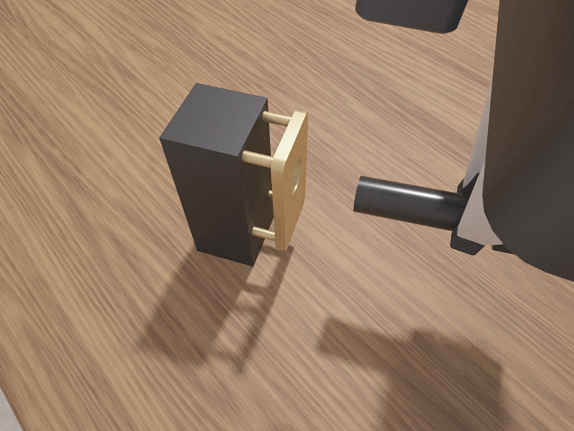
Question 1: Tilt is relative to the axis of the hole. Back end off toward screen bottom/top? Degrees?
Toward screen top, 3°

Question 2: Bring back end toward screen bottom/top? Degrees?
Toward screen bottom, 3°

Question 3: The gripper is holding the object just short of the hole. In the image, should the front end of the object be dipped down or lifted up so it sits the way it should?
up

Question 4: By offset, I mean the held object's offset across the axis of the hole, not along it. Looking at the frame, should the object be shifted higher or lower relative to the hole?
Higher

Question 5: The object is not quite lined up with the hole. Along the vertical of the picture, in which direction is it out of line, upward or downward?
Downward

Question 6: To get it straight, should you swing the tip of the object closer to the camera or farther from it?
closer

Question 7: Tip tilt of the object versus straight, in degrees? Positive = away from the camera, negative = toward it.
+3°
